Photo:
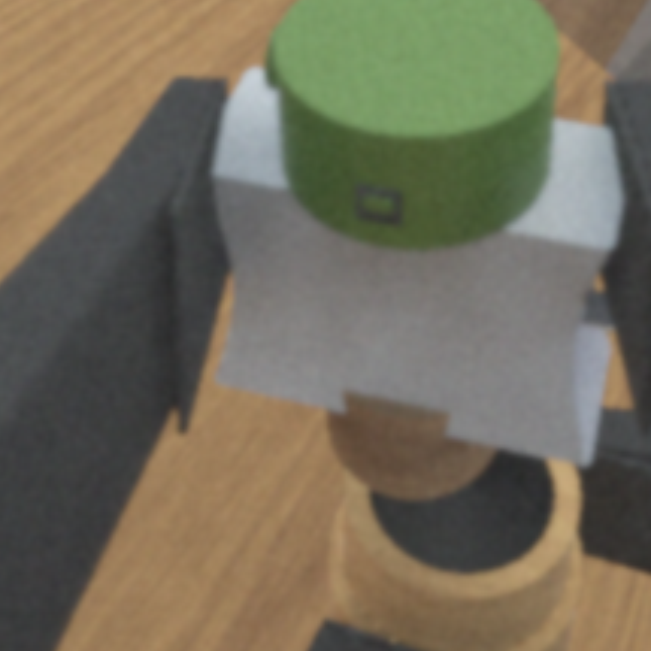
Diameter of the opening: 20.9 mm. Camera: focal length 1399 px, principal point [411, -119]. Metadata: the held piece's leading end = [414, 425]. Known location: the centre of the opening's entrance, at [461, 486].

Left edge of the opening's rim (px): [368, 476]
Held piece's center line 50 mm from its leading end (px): [417, 47]
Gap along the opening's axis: 12 mm
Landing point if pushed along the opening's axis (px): [409, 495]
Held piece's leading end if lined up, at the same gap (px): [468, 416]

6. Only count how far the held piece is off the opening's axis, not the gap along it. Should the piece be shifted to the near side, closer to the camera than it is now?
No

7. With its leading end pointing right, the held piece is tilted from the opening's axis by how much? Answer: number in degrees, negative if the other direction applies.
2
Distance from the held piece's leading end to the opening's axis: 6 mm
